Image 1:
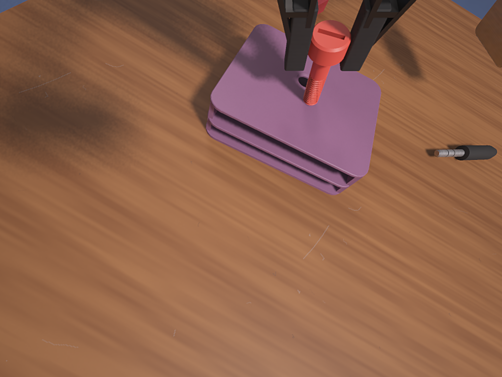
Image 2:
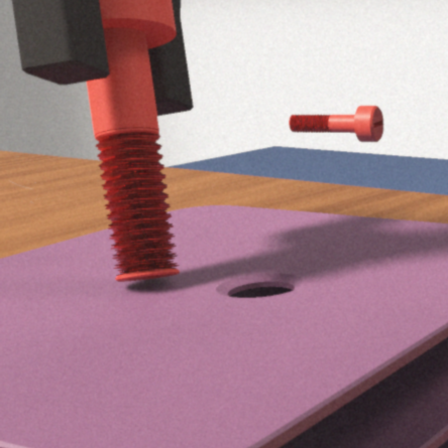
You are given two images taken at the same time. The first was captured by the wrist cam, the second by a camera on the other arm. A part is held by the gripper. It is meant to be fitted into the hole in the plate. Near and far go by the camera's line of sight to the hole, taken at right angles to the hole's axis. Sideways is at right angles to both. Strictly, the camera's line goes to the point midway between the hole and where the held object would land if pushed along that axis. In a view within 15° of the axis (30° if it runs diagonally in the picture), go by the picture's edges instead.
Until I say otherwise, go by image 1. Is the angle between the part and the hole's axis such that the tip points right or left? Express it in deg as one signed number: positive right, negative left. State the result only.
10
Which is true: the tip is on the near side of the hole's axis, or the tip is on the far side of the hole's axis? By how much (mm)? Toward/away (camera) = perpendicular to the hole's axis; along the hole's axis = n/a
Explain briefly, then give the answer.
Image 1: tip at x=310, y=99, hole at x=305, y=80
Image 2: tip at x=148, y=277, hole at x=260, y=285
Let g be the gap along the axis, d the offset away from image 1's camera, and s the offset to the right in image 1
s ≈ 9.0 mm
In image 1 it looks -7.9 mm out along the axis: 0.81 g + 0.59 d - 0.02 s = -7.9
In image 2 it looks 2.9 mm out along the axis: 0.96 g - 0.2 d - 0.18 s = 2.9
Solving: g = 1.5 mm, d = -15.2 mm
Answer: Near side, 15.2 mm
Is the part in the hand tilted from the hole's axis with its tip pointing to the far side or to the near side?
Far side
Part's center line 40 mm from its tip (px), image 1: x=326, y=48
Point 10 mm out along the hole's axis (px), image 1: x=312, y=68
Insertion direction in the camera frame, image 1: [-0.27, 0.40, 0.88]
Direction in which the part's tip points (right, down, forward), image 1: [0.01, 0.28, 0.96]
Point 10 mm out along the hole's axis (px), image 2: x=254, y=223
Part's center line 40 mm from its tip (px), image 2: x=112, y=28
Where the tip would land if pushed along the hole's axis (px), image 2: x=149, y=286
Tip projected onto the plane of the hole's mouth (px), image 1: x=309, y=100
